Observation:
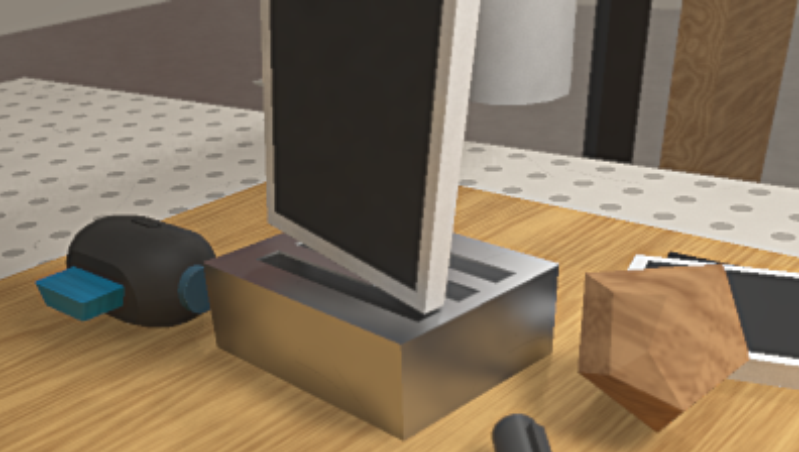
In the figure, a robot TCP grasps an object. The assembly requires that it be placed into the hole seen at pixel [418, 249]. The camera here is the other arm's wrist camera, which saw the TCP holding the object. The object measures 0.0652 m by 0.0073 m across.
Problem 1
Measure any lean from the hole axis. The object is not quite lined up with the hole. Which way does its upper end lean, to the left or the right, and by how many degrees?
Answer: To the right, 6°

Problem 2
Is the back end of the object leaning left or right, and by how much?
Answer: Right, 6°

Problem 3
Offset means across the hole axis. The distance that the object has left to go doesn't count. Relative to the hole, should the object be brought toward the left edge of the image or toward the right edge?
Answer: It should be brought toward the right edge.

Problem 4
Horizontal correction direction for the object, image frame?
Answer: right

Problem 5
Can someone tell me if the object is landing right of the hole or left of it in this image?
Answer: It's landing left of it.

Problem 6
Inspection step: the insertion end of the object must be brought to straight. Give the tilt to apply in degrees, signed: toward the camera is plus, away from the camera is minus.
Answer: 6°

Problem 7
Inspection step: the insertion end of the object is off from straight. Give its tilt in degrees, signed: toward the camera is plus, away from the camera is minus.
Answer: -6°

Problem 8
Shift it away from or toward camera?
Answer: Away

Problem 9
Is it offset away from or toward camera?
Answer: Toward

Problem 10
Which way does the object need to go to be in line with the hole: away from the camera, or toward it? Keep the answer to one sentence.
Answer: It needs to go away from the camera.
